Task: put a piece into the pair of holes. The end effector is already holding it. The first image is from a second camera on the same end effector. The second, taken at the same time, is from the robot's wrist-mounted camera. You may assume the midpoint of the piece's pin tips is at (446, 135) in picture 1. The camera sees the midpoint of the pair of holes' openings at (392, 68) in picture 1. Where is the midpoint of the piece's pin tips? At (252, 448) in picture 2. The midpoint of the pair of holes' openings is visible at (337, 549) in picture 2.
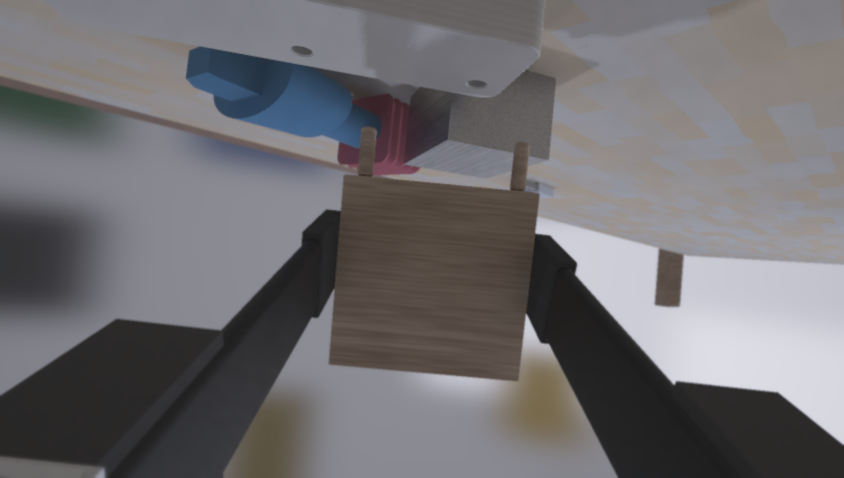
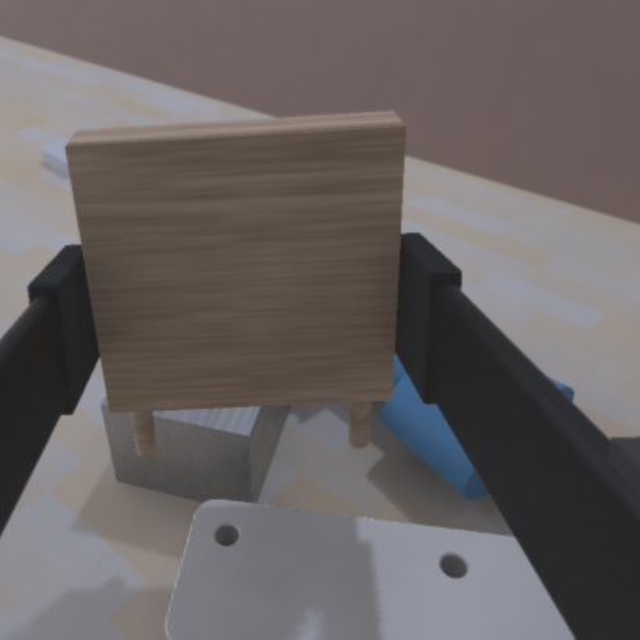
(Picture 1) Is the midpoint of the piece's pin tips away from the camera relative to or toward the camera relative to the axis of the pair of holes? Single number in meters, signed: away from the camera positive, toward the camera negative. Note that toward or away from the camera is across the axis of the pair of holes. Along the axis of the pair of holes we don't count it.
0.0173
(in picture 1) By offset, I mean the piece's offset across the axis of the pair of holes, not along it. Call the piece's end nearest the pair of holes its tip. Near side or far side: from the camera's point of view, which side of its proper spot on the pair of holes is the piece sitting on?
Far side
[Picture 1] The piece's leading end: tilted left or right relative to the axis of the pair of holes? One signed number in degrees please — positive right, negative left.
-0.6
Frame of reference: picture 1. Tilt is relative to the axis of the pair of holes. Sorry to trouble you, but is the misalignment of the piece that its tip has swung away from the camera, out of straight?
No
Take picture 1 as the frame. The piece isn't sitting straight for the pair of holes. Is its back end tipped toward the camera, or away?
Away
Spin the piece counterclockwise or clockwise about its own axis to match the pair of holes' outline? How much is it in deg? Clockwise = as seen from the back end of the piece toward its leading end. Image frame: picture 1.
clockwise, 11.0 degrees
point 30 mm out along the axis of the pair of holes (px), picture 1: (380, 185)
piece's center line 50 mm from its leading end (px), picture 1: (429, 303)
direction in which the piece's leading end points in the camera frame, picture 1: [0.09, -0.99, -0.08]
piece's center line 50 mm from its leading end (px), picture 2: (240, 235)
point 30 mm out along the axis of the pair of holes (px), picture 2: (342, 446)
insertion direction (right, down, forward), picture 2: [0.05, 0.83, 0.56]
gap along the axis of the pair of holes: 0.0107 m
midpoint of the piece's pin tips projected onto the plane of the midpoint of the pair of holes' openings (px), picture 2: (254, 481)
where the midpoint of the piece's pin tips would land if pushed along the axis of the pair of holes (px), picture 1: (449, 99)
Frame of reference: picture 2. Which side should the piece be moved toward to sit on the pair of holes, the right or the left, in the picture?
right
